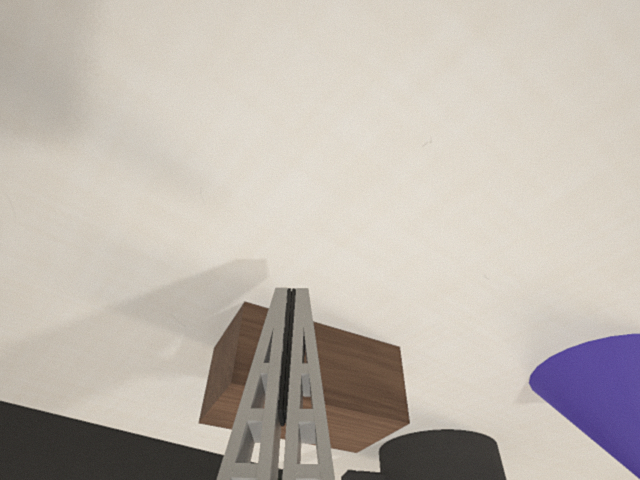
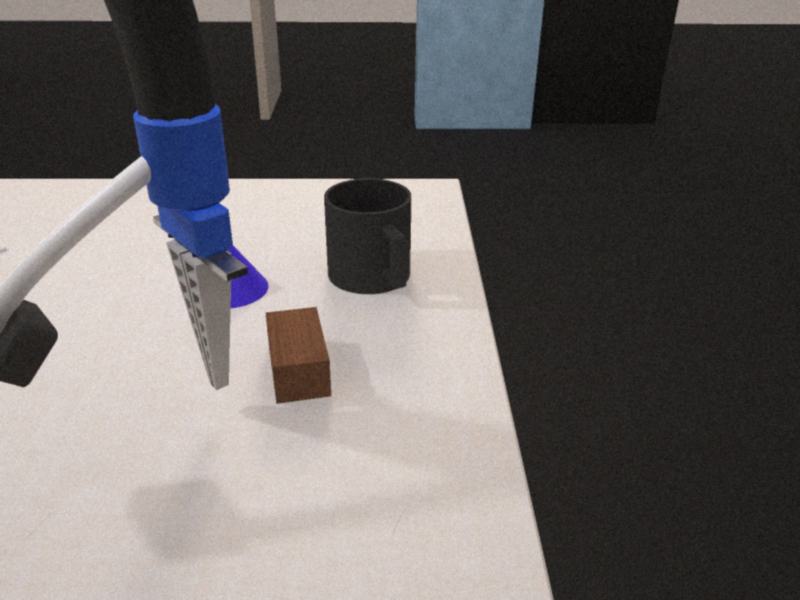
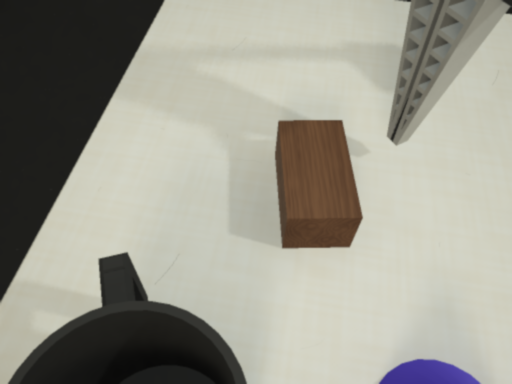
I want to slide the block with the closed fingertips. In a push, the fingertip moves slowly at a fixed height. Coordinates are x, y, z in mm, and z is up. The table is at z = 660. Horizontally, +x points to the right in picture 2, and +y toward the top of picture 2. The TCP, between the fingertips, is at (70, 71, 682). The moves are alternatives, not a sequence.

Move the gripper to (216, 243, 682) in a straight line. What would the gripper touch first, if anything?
The block

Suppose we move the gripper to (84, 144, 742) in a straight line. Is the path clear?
Yes

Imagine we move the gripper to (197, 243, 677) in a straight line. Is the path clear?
No.

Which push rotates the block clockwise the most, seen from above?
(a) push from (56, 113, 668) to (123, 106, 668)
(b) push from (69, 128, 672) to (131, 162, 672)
(b)

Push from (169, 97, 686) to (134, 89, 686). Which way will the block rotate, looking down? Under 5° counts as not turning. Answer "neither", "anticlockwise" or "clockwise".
clockwise

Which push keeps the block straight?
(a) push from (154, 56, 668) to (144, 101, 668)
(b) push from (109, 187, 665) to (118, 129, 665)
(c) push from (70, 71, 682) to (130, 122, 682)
(b)

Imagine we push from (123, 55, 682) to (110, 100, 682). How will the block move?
It slides, and turns clockwise by about 15° (seen from above).

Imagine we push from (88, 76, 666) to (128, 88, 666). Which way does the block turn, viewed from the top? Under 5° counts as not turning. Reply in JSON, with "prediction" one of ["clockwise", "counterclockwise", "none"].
{"prediction": "counterclockwise"}

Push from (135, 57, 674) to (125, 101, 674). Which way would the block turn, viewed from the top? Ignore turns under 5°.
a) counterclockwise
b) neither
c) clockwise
b

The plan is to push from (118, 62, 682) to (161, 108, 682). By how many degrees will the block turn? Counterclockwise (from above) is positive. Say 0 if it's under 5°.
31

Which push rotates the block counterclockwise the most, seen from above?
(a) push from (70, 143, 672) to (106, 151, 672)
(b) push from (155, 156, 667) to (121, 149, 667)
(b)

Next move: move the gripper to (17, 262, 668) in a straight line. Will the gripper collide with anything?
Yes
